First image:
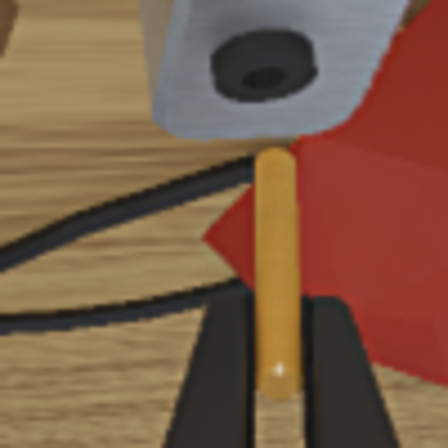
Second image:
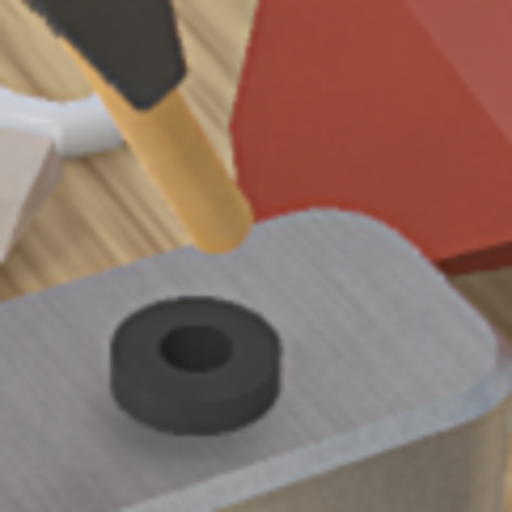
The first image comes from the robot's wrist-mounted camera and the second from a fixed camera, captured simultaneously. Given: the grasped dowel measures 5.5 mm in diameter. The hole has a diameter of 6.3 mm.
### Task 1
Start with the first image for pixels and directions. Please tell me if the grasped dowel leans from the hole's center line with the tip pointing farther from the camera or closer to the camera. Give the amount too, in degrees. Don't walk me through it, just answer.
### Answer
30 deg farther

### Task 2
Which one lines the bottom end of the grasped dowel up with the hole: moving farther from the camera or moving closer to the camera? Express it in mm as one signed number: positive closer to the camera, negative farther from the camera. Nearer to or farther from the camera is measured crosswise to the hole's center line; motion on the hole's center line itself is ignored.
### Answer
2

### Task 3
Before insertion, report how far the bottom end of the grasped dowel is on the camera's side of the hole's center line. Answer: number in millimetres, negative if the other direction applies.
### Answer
-2

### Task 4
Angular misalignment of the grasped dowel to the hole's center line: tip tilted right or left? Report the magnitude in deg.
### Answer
4 deg right

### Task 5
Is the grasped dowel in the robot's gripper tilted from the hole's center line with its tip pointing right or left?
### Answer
right
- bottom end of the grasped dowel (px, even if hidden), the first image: (275, 162)
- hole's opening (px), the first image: (265, 78)
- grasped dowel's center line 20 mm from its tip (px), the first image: (276, 258)
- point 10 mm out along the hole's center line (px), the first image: (275, 145)
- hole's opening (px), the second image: (196, 348)
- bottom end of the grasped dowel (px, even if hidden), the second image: (222, 228)
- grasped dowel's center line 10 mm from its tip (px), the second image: (185, 167)
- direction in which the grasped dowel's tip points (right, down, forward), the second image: [0.27, 0.45, 0.85]
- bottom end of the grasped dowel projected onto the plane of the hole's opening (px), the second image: (219, 339)
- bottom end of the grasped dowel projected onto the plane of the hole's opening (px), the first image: (263, 86)

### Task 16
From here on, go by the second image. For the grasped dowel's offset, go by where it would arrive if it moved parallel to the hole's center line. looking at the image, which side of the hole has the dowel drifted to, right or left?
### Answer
right

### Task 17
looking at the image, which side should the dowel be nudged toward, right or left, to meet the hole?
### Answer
left
